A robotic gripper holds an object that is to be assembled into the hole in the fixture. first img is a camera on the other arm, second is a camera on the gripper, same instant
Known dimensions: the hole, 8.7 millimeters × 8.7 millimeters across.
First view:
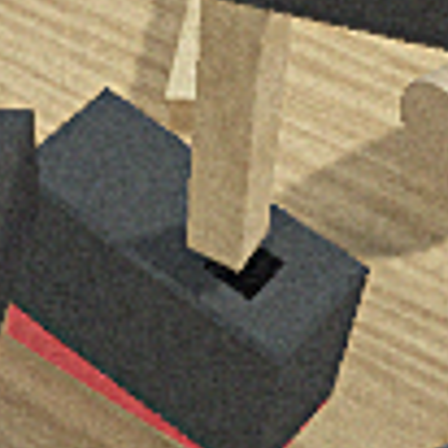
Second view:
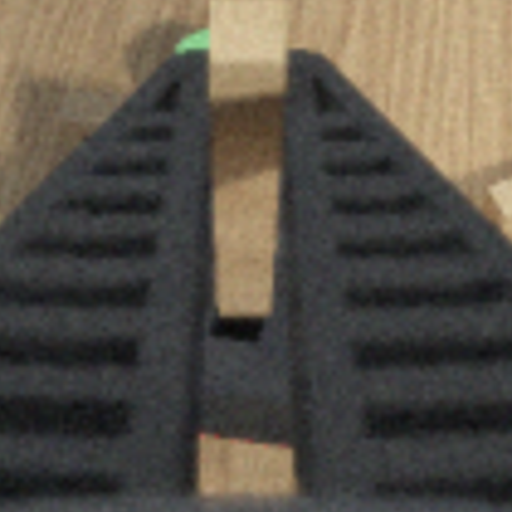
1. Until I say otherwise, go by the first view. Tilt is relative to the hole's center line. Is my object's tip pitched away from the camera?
No.

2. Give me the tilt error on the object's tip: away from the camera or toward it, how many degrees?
Toward the camera, 2°

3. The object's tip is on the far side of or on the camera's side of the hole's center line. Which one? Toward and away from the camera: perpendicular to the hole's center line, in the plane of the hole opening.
far side

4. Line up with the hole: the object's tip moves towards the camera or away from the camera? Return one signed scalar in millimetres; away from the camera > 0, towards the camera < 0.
-2.2
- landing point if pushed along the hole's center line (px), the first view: (225, 248)

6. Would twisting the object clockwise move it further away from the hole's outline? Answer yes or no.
No

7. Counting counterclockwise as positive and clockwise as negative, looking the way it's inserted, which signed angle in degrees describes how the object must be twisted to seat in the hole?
-9°
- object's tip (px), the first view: (227, 238)
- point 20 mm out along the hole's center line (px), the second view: (237, 279)
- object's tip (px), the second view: (244, 291)
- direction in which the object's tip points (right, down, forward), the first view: [-0.12, 0.77, 0.63]
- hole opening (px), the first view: (244, 264)

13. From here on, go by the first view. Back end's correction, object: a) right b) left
a

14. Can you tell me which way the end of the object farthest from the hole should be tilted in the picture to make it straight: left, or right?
Right
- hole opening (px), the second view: (238, 316)
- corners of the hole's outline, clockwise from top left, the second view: (216, 288), (268, 295), (260, 344), (208, 336)
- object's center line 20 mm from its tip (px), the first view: (234, 149)

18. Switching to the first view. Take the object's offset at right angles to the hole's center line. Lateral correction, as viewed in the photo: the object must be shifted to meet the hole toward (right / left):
Right

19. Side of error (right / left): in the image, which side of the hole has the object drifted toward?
Left
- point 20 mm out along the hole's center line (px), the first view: (259, 182)
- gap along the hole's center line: 2.7 mm

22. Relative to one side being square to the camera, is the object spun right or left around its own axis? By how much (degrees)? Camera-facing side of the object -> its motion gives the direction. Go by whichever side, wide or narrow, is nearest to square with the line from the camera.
25° left
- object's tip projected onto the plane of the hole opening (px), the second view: (244, 296)
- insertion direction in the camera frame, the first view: [-0.17, 0.74, 0.65]
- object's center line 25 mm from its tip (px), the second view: (245, 231)

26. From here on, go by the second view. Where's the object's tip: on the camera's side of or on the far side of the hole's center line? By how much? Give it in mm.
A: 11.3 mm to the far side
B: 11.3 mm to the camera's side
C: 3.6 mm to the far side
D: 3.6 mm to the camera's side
C

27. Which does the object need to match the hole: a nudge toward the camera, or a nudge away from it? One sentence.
It needs a nudge toward the camera.
